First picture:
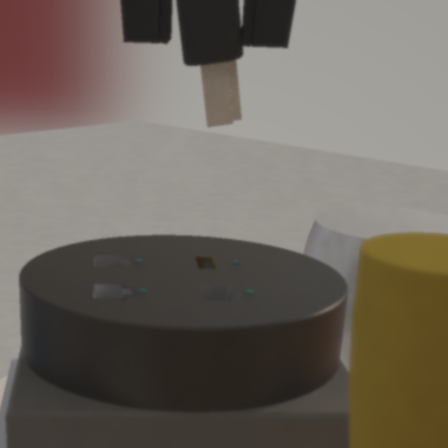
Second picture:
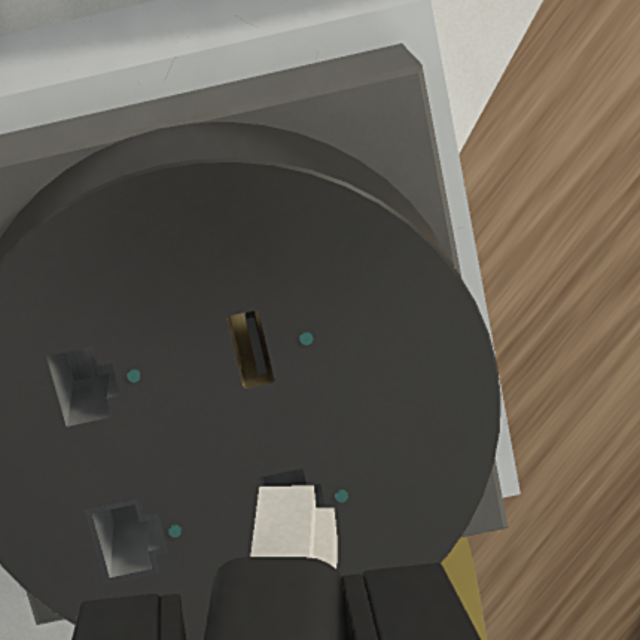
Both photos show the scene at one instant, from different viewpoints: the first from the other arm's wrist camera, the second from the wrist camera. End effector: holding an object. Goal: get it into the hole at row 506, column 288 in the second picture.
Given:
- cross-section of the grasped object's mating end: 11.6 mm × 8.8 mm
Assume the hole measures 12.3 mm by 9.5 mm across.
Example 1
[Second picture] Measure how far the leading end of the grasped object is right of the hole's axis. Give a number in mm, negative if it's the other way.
0.0

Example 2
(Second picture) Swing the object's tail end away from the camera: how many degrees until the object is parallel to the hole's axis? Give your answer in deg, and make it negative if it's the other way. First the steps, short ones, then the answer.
Tip at (291, 523)
10 mm back along its center line: (286, 582)
If it were straight, that would be at (299, 574)
The difference has a component of 6.3 px away from the camera
At about 7.52 px/mm, that's 6.3 / 7.52 = 0.8 mm
Its tail end leans asin(0.8 / 10) = 5° that way, so its tip points toward the camera
Final answer: -5

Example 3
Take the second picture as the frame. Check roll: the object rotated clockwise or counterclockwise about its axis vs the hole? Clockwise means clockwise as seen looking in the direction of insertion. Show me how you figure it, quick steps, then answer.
Across its tip, its midline runs from (255, 524) to (326, 523)
Matched to the hole, that would run from (256, 527) to (326, 520)
So it's rolled about 6° clockwise
Final answer: clockwise

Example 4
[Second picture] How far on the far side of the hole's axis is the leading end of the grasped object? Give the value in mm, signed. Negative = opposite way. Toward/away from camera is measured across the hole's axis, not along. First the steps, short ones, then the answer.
The second picture: tip at (291, 523), hole at (288, 506)
The first picture: tip at (220, 120), hole at (216, 292)
Let g be the gap along the axis, d the offset away from the second picture's camera, and s the offset to the right in the second picture
s ≈ 0.0 mm
In the second picture it looks 2.1 mm out along the axis: 0.55 g + 0.84 d = 2.1
In the first picture it looks 43.2 mm out along the axis: 0.96 g - 0.29 d + 0.02 s = 43.2
Solving: g = 38.2 mm, d = -22.5 mm
Final answer: -22.5

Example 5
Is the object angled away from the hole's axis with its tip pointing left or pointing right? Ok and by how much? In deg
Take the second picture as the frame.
right, 10 deg
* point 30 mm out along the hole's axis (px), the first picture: (223, 170)
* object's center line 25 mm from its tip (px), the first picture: (209, 14)
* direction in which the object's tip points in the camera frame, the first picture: [0.14, 0.84, 0.52]
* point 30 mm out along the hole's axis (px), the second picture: (309, 634)
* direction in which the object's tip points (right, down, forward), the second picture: [0.14, -0.35, 0.92]
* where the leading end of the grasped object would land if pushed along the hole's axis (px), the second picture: (266, 378)
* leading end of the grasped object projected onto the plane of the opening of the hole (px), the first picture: (211, 268)
